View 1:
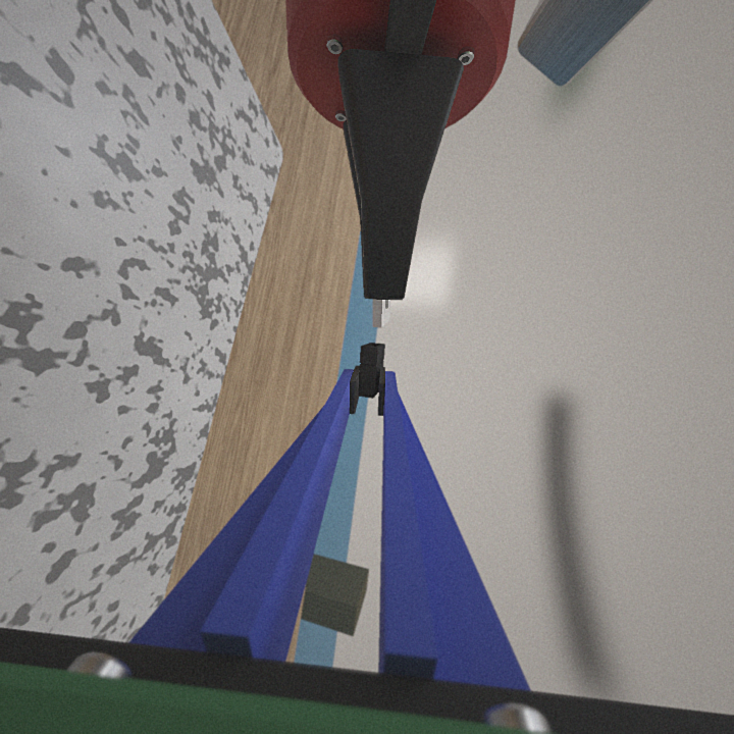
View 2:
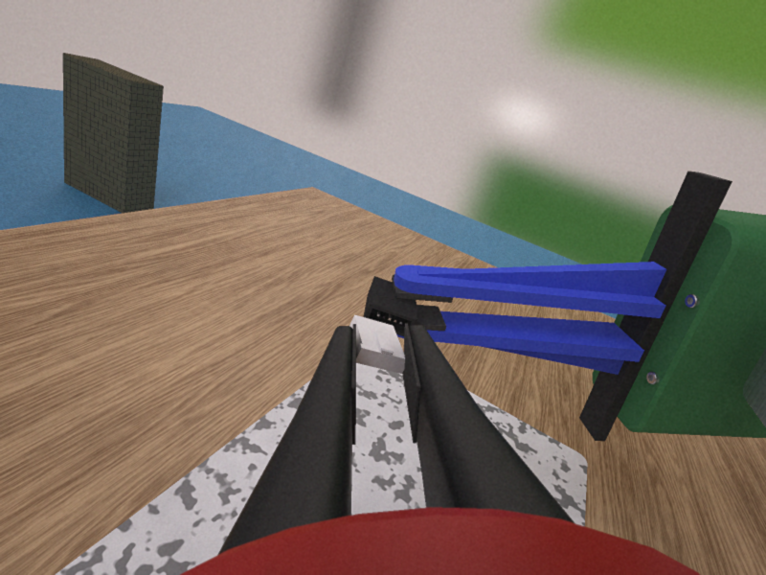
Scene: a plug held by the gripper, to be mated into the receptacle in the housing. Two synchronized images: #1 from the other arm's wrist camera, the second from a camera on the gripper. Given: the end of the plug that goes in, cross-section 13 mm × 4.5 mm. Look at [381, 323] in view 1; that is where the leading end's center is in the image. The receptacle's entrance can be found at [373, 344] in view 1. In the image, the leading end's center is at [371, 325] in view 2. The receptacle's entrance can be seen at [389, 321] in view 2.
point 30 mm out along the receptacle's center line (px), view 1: [378, 277]
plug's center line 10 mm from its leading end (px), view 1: [381, 303]
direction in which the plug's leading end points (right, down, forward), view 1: [0.00, 0.90, 0.44]
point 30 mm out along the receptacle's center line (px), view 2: [385, 375]
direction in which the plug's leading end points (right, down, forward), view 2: [-0.20, -0.47, 0.86]
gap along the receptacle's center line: 10 mm
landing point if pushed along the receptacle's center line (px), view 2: [373, 311]
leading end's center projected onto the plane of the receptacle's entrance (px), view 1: [379, 343]
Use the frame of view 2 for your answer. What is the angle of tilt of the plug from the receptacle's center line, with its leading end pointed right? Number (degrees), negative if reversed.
-14
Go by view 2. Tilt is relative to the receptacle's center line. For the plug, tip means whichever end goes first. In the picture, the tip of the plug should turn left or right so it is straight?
right
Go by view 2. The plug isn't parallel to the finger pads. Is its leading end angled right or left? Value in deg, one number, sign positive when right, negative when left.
-8
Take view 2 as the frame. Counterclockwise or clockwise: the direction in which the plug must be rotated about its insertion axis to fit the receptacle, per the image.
counterclockwise
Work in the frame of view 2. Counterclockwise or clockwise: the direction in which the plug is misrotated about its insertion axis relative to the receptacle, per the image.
clockwise
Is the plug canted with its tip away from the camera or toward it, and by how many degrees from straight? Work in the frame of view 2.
Tip toward the camera, 3°
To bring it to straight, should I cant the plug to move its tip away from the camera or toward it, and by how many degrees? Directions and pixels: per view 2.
Tip away from the camera, 3°
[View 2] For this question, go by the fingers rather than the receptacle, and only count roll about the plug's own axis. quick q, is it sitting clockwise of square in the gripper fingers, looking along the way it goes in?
yes
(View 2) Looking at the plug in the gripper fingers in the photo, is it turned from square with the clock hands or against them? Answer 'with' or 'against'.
with
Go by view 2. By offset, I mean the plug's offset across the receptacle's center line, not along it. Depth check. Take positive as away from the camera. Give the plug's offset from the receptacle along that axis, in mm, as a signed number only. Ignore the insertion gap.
-3
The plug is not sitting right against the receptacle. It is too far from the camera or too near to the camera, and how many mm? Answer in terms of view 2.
Too near to the camera, by 3 mm.
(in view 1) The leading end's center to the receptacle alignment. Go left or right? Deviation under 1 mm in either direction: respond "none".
left
